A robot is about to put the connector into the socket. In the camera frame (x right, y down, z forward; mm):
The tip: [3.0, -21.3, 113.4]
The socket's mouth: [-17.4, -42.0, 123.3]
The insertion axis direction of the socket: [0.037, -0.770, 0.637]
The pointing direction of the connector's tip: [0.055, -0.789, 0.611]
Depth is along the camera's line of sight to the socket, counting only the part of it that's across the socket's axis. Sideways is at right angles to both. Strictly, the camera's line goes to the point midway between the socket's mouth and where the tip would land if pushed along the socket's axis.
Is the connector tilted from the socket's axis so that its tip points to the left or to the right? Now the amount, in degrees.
Right, 1 degree

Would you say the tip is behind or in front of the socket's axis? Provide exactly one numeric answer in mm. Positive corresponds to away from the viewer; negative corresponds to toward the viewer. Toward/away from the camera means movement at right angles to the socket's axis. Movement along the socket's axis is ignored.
2.4

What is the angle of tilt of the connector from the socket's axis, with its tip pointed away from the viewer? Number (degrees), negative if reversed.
-2

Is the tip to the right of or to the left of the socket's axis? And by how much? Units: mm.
Right, 21.8 mm
